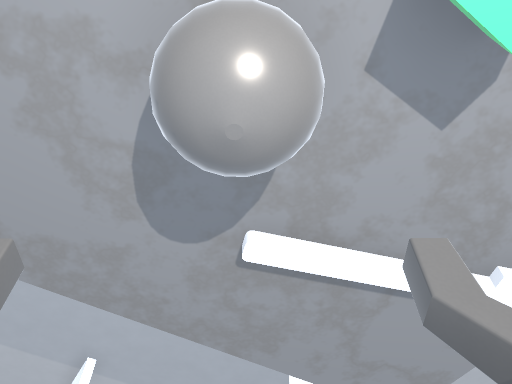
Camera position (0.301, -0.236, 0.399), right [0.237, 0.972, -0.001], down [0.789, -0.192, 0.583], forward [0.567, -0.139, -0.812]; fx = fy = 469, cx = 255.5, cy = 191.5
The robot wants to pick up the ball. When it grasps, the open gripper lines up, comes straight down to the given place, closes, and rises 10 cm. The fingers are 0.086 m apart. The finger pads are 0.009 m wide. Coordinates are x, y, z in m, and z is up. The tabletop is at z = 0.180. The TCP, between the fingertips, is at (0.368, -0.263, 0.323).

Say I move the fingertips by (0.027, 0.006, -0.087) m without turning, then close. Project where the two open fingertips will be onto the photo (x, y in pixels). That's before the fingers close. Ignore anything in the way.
(155, 149) and (368, 149)

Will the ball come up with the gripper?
No

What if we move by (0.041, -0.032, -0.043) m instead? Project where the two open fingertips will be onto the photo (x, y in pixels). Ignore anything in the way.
(46, 269) and (288, 269)

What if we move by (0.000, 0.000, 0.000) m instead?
(17, 254) and (403, 254)
